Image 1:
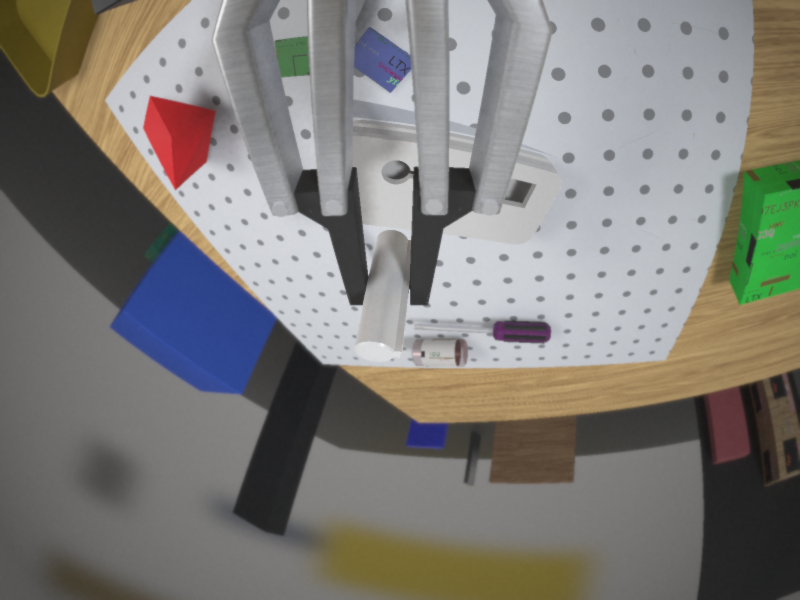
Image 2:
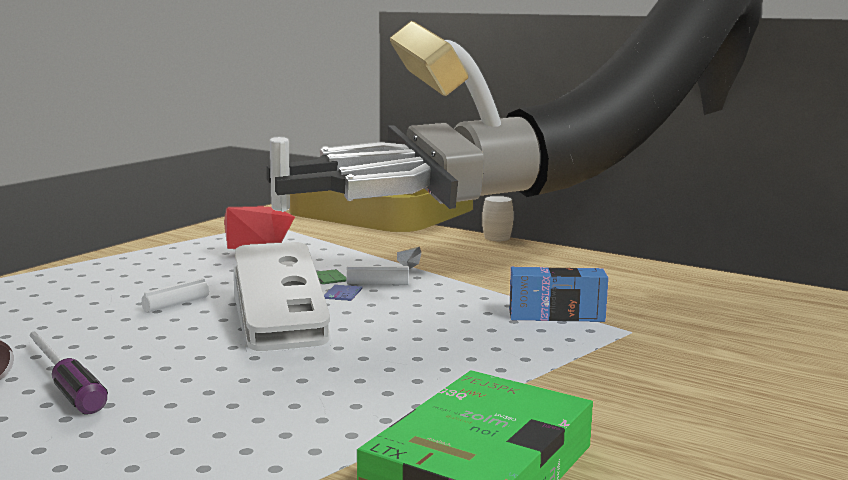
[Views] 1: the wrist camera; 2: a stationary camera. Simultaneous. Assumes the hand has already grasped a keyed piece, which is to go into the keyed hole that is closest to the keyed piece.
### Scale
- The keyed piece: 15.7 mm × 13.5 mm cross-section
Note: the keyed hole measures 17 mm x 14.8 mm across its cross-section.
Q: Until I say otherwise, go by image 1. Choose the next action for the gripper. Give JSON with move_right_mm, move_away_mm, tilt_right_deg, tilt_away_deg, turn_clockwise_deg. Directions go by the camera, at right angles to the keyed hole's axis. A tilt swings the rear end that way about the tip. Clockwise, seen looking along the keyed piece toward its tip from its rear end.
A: {"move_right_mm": 1.0, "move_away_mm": -5.1, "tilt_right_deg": 6, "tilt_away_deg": 1, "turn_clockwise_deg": 9}
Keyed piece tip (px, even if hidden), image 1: [392, 240]
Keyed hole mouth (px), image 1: [396, 172]
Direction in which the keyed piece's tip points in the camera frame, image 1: [0.10, -0.80, 0.59]
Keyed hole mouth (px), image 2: [288, 260]
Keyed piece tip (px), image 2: [280, 208]
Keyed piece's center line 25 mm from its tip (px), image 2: [280, 175]
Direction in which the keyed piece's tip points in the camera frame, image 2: [-0.04, 0.93, 0.37]
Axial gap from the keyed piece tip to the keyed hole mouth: 0.0444 m
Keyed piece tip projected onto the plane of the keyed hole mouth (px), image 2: [281, 260]
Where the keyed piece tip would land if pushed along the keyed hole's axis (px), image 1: [394, 180]
